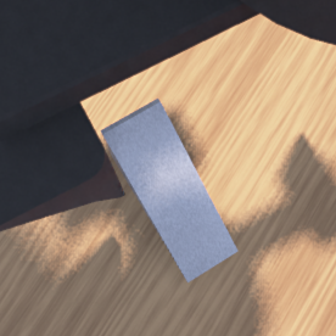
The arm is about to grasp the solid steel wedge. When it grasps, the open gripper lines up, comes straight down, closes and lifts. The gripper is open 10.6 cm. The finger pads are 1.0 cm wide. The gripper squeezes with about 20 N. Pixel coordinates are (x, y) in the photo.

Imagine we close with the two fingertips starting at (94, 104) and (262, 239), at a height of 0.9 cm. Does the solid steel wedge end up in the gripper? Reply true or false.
false
